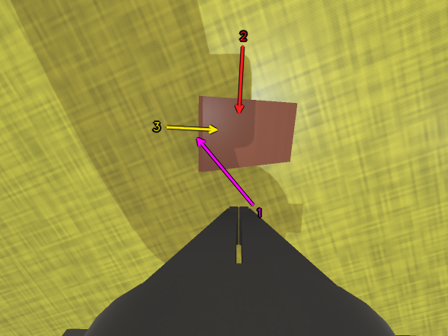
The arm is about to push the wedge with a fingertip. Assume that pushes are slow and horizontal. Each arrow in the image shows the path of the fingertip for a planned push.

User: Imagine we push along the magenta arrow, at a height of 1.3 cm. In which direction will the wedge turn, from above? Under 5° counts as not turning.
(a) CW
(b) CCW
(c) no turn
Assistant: a
